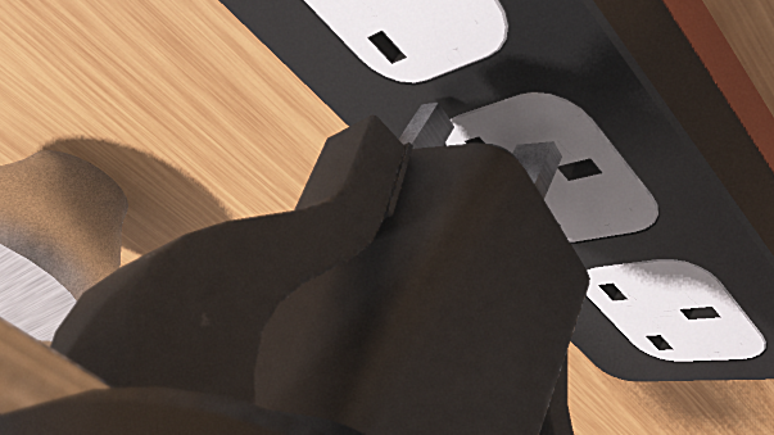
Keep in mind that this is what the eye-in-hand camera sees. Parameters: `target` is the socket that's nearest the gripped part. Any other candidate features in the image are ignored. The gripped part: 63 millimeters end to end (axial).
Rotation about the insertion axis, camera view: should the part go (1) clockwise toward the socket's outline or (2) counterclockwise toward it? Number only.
2
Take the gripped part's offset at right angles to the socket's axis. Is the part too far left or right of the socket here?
left
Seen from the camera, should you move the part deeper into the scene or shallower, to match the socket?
Deeper
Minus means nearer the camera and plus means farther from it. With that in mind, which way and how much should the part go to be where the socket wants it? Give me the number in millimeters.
+5.3 mm
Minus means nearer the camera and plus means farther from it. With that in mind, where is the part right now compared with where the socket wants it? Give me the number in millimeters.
-5.3 mm
